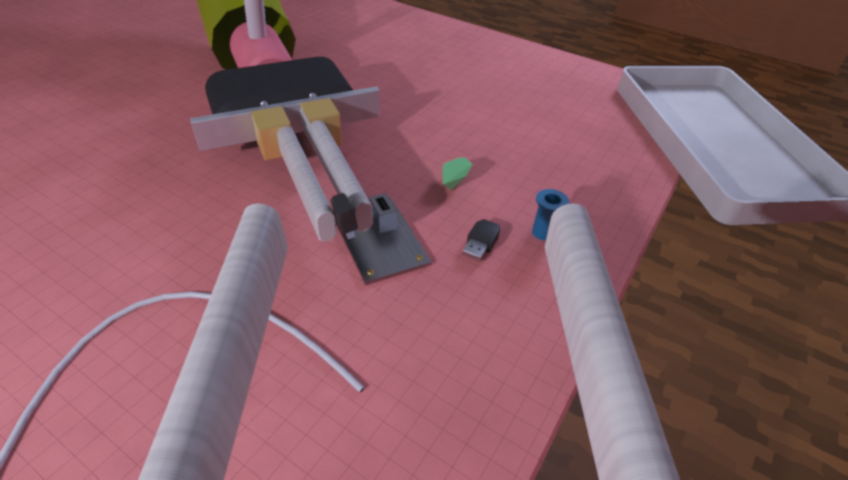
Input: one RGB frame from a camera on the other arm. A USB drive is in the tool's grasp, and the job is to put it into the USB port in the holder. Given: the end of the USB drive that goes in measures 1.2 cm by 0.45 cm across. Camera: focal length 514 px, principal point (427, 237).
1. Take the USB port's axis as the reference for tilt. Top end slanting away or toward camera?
toward
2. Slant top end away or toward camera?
away
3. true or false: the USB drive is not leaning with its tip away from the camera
false
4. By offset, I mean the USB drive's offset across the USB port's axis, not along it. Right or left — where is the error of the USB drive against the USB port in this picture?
Left
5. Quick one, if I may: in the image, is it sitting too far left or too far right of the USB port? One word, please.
left
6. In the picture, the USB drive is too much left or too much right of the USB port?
Too much left
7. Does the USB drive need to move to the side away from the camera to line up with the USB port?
Yes
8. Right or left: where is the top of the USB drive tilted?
left
